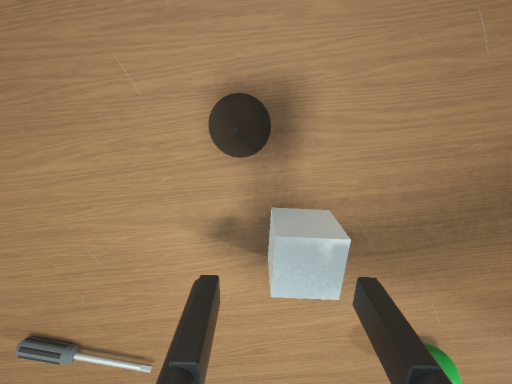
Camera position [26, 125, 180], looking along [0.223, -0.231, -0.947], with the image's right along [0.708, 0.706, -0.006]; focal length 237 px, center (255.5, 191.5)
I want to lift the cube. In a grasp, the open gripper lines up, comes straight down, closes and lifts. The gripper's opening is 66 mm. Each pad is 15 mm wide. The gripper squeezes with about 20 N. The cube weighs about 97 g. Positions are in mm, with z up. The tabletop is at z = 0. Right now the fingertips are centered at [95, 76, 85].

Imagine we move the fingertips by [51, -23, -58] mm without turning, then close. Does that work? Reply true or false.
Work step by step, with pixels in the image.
Open fingertips: [259, 291] and [342, 292]
Their height above the table: 27 mm
Way in: clear.
Between the pads: nothing. They close 5 mm to the side of it.
Answer: false

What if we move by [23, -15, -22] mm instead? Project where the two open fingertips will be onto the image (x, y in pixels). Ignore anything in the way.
[237, 299] and [344, 301]

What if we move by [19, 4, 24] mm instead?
[251, 353] and [412, 356]

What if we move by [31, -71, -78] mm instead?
[205, 293] and [278, 294]

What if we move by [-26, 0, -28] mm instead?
[194, 229] and [308, 230]
